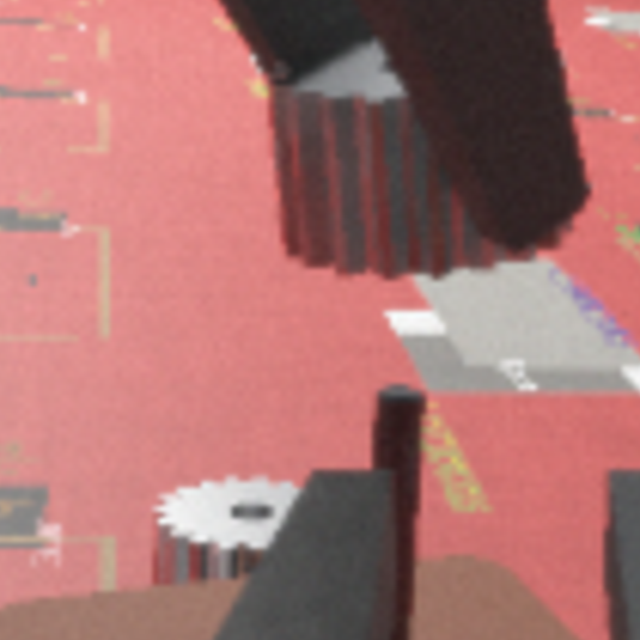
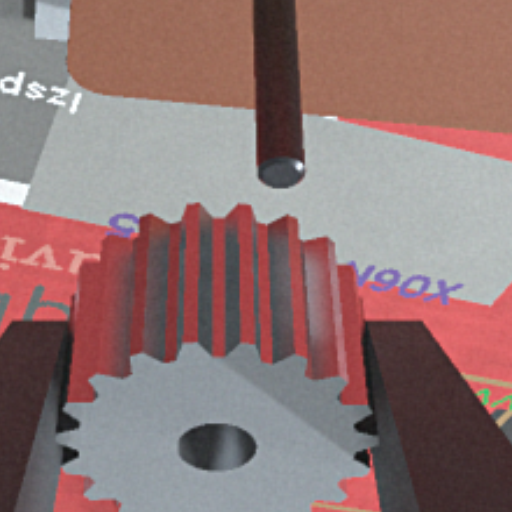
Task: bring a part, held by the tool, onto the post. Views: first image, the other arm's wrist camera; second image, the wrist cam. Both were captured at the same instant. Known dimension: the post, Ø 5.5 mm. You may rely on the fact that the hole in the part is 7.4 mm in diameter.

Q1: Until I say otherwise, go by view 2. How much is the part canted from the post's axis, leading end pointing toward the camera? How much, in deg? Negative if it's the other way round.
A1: -8
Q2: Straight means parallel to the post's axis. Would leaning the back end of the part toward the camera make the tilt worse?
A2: Yes
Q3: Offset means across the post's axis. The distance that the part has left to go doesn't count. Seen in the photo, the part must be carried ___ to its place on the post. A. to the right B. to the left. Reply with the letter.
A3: A
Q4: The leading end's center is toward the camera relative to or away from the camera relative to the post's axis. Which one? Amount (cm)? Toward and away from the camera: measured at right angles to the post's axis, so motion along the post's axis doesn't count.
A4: Toward, 0.21 cm
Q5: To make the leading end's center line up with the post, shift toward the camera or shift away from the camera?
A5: Away
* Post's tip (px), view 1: (400,390)
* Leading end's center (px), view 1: (428,233)
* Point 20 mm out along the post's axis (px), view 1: (411,208)
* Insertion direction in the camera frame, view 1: [-0.07, 0.97, 0.24]
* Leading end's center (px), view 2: (216,308)
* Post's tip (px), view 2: (281,176)
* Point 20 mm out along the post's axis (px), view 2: (287,325)
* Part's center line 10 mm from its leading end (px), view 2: (216,385)
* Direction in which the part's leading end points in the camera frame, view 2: [0.00, -0.67, 0.74]
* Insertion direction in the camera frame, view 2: [0.00, -0.77, 0.64]
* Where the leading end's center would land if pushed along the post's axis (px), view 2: (216,165)
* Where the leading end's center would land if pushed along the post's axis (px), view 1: (417,413)
